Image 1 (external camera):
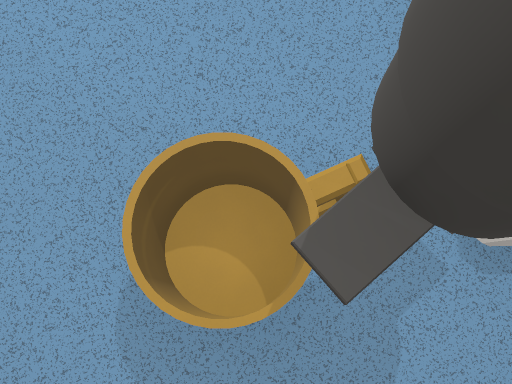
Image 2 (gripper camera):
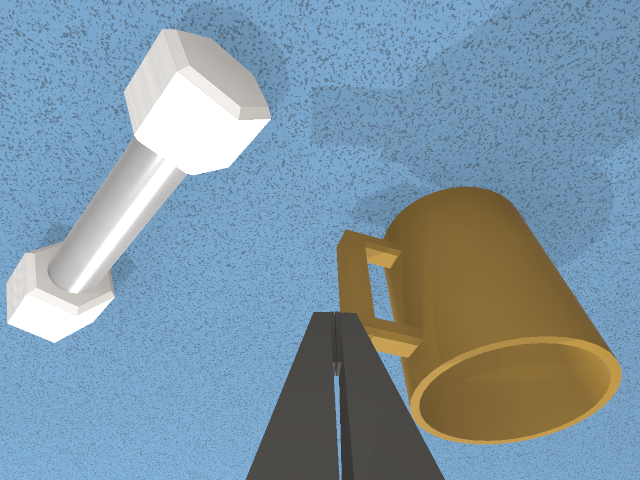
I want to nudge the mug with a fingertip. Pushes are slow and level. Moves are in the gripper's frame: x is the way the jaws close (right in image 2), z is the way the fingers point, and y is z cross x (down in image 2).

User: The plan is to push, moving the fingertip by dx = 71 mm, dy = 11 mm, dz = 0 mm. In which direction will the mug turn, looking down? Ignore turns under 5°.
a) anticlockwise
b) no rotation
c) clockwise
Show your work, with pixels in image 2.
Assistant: The push goes from (333, 318) to (533, 344).
In image 2, it goes mostly right.
The center of mass is at (459, 295). Projected to the push's height, it's at (491, 380).
The push's line passes above the center of mass.
Pushing right, above the center of mass, turns it clockwise.
Answer: c

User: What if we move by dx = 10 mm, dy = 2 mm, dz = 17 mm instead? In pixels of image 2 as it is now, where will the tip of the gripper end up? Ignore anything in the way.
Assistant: (359, 285)

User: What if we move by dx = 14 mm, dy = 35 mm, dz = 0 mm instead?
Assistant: (363, 379)
